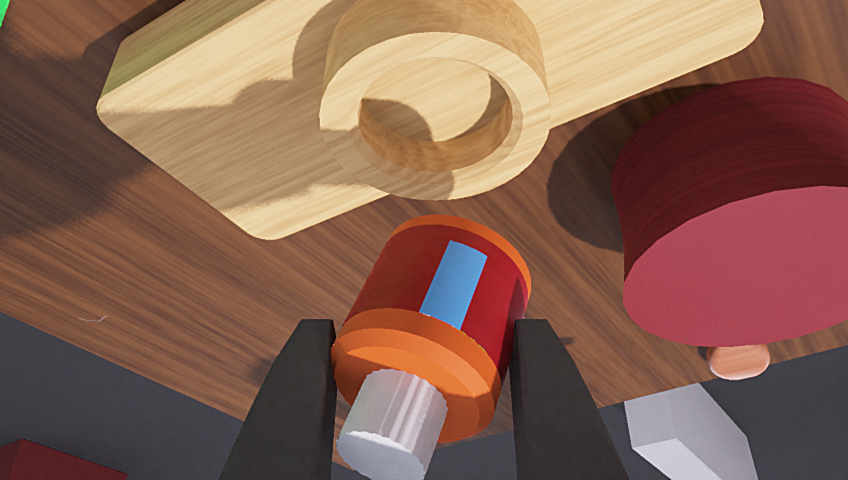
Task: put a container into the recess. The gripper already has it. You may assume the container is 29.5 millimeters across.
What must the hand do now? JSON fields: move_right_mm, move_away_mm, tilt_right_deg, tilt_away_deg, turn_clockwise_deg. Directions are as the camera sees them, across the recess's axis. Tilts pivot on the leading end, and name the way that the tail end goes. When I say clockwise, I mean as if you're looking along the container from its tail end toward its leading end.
{"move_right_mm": -4.1, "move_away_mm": -13.8, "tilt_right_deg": 18, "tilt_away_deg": 10, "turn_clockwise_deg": 0}

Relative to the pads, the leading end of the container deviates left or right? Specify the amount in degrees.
18 degrees right

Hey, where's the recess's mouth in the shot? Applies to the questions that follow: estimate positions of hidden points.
(435, 126)

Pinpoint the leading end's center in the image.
(459, 266)

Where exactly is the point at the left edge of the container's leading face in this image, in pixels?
(398, 253)

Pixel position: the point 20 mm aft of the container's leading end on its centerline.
(427, 343)

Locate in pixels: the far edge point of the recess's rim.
(437, 178)

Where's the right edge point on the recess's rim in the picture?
(513, 124)

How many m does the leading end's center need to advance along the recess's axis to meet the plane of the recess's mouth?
0.025 m

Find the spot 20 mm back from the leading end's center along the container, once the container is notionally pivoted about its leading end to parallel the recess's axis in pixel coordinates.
(462, 357)

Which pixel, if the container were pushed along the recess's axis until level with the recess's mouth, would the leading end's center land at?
(455, 172)
